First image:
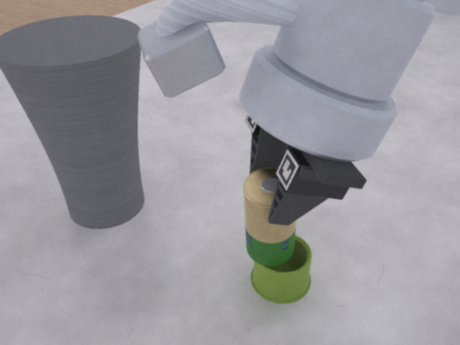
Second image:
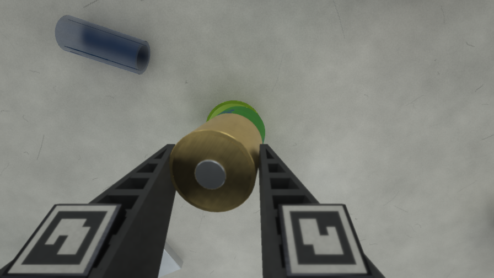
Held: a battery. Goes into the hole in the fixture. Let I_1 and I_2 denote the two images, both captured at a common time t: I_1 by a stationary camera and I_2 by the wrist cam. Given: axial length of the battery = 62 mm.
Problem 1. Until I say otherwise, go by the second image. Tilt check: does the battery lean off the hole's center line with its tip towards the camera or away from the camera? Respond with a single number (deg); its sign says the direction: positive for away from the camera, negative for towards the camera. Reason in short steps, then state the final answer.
Tip at [239, 132]
50 mm back along its center line: [218, 162]
If it were straight, that would be at [235, 172]
The difference has a component of 6.6 px towards the camera
At about 2.13 px/mm, that's 6.6 / 2.13 = 3.1 mm
Its rear end leans asin(3.1 / 50) = 4° that way, so its tip points away from the camera
Answer: 4
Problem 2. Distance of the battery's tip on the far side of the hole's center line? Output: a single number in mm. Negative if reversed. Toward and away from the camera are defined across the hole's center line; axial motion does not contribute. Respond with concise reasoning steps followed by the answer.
The second image: tip at [239, 132], hole at [231, 142]
The first image: tip at [270, 246], hole at [282, 251]
Let g be the gap along the axis, d the offset away from the second image's camera, and s the offset to the right in the second image
s ≈ 3.9 mm
In the second image it looks -7.0 mm out along the axis: 0.38 g + 0.92 d - 0.03 s = -7.0
In the first image it looks 2.8 mm out along the axis: 0.69 g + 0.19 d + 0.7 s = 2.8
Solving: g = 2.4 mm, d = -8.5 mm
Answer: -8.5
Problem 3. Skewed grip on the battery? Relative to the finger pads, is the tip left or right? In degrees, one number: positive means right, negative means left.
8
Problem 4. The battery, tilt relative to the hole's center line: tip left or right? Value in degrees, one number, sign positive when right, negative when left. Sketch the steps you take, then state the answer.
Tip at [239, 132]
50 mm back along its center line: [218, 162]
If it were straight, that would be at [235, 172]
The difference has a component of 17.7 px left
At about 2.42 px/mm, that's 17.7 / 2.42 = 7.3 mm
Its rear end leans asin(7.3 / 50) = 8° that way, so its tip points right
Answer: 8
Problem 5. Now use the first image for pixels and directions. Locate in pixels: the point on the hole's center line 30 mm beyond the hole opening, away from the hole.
[285, 219]
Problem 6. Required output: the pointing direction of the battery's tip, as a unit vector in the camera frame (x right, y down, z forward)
[0.06, 0.70, 0.71]
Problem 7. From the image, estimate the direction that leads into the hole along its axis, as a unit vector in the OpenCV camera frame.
[0.01, 0.80, 0.60]
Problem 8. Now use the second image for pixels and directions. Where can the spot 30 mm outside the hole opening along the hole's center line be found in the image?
[227, 163]
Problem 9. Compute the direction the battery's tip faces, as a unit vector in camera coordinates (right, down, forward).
[0.14, -0.28, 0.95]
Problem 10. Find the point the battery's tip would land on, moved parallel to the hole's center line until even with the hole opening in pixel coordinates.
[239, 130]
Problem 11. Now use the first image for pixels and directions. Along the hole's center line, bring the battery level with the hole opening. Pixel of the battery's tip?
[269, 248]
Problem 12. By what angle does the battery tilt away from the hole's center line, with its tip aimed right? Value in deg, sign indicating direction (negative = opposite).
1
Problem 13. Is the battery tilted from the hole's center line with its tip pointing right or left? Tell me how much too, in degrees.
1° right
